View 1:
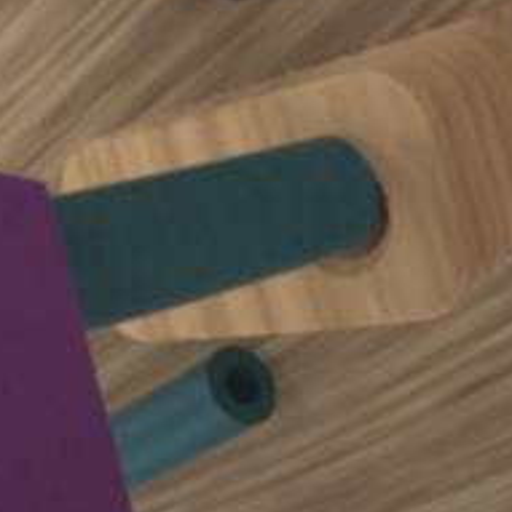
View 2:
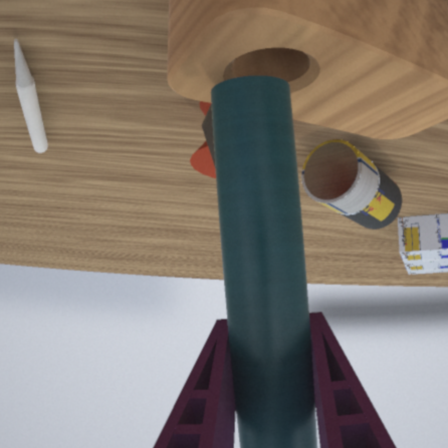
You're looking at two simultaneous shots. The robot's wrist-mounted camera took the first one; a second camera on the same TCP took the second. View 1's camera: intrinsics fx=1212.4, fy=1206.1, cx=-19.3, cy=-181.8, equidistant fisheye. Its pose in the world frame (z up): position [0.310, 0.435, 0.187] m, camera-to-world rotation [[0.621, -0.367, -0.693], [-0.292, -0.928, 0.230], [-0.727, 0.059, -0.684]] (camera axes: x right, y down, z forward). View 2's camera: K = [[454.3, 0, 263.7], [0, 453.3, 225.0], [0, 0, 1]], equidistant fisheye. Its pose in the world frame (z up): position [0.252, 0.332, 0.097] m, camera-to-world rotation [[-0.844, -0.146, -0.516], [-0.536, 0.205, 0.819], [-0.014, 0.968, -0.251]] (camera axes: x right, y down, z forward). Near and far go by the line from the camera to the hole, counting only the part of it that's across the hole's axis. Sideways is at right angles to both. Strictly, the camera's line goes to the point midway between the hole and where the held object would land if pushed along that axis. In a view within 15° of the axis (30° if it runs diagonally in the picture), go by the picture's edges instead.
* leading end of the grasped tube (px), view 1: (332, 194)
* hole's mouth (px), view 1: (331, 209)
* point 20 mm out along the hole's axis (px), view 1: (243, 255)
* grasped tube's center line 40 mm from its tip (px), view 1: (104, 255)
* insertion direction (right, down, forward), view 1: [0.79, -0.10, 0.61]
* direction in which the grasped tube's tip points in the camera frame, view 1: [0.87, -0.01, 0.50]
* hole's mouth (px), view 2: (271, 74)
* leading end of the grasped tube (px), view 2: (250, 89)
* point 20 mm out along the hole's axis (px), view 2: (279, 156)
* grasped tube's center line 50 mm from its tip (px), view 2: (268, 316)
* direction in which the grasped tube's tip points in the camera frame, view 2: [-0.08, -1.00, 0.04]
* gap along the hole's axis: 4 mm
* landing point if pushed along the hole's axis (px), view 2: (249, 76)
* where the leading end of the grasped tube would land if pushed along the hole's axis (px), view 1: (346, 186)

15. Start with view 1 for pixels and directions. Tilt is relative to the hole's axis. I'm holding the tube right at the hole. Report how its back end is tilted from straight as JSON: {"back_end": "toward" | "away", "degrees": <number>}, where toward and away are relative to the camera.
{"back_end": "away", "degrees": 3}

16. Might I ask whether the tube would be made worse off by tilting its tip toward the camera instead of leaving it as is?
Yes

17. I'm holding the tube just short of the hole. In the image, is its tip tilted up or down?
Down

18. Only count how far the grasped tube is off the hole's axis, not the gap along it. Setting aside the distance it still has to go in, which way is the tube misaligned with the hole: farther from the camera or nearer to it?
Nearer

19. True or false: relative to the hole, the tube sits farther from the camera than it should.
False
